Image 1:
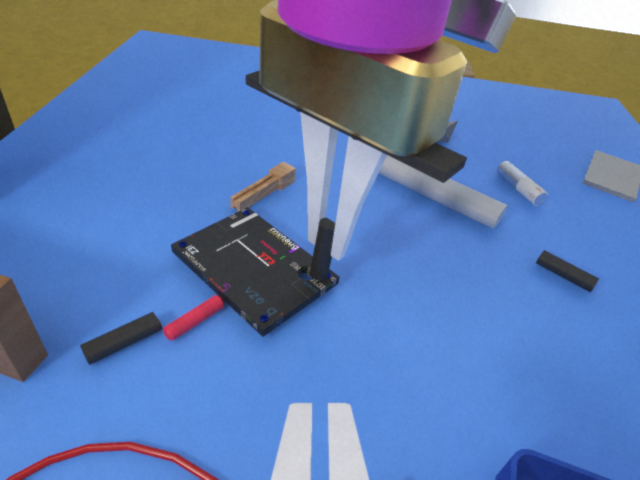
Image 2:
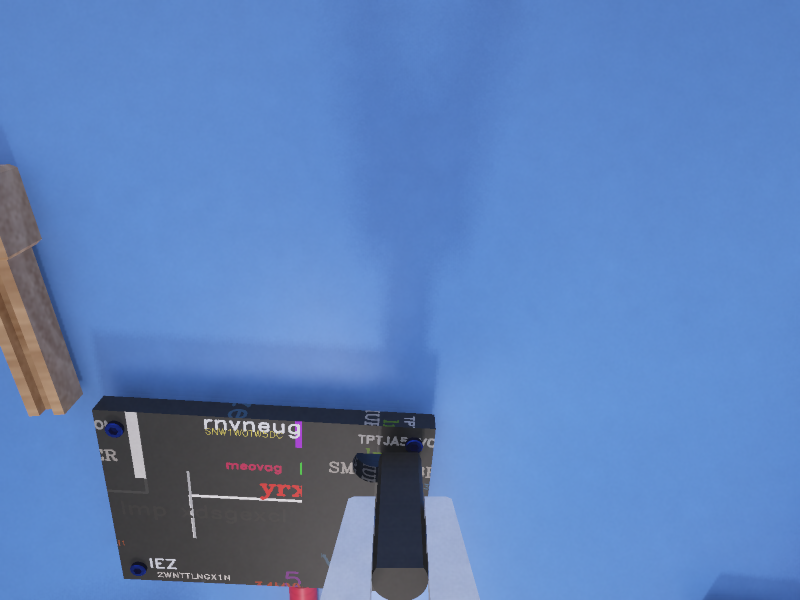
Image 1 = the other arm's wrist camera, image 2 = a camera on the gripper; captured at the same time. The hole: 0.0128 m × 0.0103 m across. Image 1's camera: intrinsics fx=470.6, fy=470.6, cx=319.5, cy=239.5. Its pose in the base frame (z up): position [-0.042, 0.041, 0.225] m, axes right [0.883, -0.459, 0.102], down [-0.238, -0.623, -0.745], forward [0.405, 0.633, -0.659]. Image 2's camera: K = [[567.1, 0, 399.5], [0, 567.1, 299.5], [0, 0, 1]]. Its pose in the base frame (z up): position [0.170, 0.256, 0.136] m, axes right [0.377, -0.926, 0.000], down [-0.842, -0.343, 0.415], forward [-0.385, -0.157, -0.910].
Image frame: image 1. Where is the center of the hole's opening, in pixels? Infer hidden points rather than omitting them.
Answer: [307, 272]
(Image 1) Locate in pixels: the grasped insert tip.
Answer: [318, 274]
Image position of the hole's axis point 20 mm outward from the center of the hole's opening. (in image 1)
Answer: [310, 249]
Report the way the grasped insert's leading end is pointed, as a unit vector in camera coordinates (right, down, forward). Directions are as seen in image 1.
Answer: [-0.15, 0.78, 0.61]
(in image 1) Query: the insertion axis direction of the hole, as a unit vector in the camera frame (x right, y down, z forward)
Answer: [-0.10, 0.75, 0.66]
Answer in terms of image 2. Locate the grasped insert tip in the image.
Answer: [400, 462]
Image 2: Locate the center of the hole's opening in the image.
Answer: [375, 464]
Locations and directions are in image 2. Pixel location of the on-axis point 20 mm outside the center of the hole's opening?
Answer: [372, 520]
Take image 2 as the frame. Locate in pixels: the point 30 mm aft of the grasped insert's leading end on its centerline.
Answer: [400, 544]
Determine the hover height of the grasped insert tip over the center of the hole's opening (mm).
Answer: 2 mm
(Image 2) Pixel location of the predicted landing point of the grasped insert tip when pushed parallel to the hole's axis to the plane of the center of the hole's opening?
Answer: [400, 457]
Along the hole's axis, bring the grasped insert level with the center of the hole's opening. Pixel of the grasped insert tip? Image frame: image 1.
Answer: [318, 276]
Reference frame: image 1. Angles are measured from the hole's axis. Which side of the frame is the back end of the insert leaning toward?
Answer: Right
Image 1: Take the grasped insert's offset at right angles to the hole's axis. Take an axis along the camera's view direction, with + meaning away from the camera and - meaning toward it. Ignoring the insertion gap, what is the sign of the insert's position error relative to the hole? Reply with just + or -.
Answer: -
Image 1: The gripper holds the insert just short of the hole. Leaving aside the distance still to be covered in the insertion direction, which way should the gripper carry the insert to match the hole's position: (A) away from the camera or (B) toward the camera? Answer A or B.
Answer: A
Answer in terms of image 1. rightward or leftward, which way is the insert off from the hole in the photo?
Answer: rightward
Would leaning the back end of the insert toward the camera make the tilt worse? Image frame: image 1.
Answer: No
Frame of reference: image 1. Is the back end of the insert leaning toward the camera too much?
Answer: No
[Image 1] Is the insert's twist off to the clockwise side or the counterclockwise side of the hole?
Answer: counterclockwise
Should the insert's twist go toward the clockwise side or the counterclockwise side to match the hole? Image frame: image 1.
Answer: clockwise
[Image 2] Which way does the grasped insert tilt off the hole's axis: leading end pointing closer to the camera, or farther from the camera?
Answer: Farther
